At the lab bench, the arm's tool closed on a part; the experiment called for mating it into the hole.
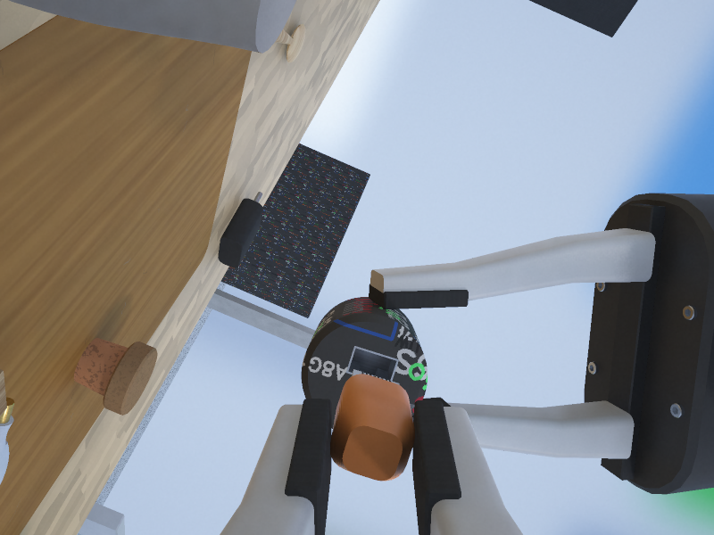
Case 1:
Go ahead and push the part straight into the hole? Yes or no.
Yes. It's lined up and straight, so push it straight in.
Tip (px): (372, 388)
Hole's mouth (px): (372, 366)
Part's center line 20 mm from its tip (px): (372, 414)
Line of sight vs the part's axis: 15.4 degrees
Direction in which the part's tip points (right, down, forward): [0.02, -0.08, 1.00]
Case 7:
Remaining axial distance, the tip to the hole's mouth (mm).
Unclear from nearly end-on: about 11 to 31 mm. A side view would help.
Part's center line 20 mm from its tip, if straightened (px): (372, 413)
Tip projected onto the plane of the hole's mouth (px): (372, 365)
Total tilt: 0.3 degrees
